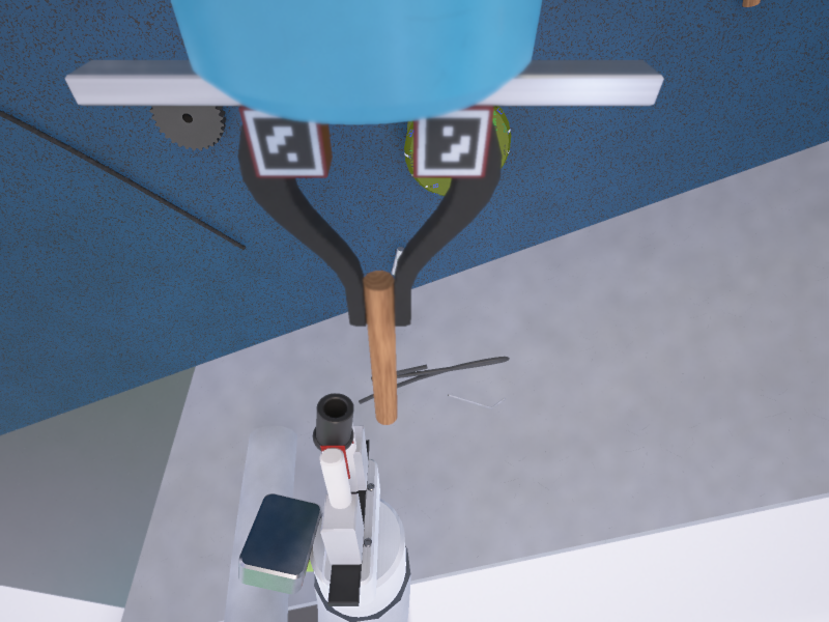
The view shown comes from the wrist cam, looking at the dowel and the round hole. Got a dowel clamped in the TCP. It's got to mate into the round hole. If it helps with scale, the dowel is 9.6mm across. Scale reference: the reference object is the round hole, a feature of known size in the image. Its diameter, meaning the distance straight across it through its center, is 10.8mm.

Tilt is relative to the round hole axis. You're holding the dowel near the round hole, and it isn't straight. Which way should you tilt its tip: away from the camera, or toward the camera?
toward
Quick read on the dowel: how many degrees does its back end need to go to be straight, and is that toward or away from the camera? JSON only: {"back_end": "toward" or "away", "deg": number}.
{"back_end": "away", "deg": 6}
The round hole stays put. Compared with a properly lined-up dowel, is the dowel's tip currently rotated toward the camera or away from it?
The tip is rotated 6° away from the camera.
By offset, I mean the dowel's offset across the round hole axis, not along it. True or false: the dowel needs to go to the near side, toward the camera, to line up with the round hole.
False
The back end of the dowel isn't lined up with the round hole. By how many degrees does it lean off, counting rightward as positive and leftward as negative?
-8°
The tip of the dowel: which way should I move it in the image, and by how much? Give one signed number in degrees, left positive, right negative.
8°
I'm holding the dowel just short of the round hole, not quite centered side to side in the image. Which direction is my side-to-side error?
Rightward.
